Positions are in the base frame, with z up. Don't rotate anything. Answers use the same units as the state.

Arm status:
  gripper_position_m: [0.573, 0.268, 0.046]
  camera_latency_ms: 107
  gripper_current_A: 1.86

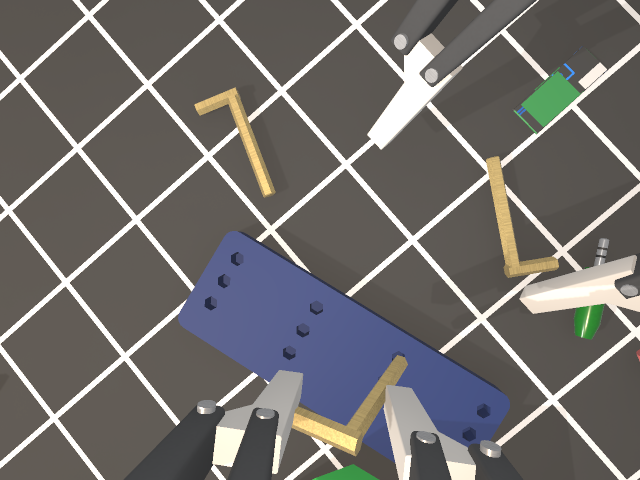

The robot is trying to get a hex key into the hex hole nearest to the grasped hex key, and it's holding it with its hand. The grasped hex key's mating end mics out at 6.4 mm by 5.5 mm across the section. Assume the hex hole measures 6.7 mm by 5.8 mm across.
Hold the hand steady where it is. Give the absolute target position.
[0.573, 0.268, 0.046]
